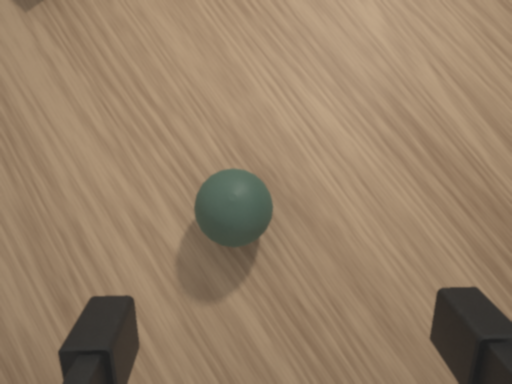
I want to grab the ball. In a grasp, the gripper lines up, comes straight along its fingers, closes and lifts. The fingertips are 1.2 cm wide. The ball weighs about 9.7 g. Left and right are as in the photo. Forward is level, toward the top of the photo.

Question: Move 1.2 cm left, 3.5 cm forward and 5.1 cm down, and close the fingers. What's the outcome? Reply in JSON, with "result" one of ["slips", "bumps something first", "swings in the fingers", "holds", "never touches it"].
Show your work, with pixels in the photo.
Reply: Open fingertips: [147, 219] and [332, 216]
Their height above the table: 2.6 cm
Way in: clear.
The fingers overlap it by 0.3 cm from their tips.
They meet a corner or a slope.
That's too steep for friction to hold.
Answer: {"result": "slips"}

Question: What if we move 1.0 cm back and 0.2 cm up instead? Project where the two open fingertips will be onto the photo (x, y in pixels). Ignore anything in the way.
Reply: [131, 371] and [441, 361]

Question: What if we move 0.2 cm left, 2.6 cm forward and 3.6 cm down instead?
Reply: [163, 237] and [369, 233]

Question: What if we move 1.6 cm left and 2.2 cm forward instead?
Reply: [78, 229] and [358, 224]

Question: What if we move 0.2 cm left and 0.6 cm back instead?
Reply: [127, 348] and [426, 339]

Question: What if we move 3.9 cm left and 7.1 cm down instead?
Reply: [83, 318] and [258, 313]

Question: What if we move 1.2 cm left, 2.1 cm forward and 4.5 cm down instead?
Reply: [140, 256] and [336, 251]
